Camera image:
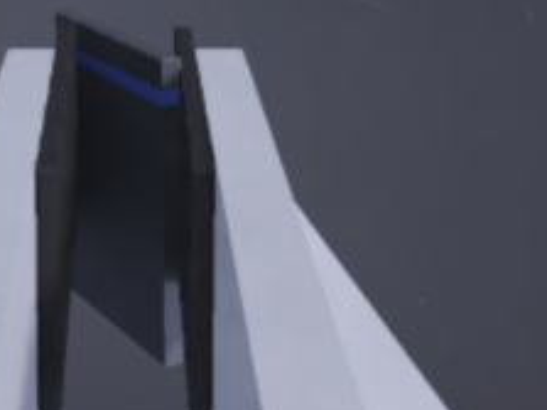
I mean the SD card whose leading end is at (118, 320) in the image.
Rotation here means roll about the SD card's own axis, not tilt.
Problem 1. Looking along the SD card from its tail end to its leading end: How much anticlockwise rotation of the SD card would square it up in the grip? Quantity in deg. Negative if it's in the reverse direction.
-28

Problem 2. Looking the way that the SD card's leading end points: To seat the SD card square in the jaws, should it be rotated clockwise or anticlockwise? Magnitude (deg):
clockwise, 28°
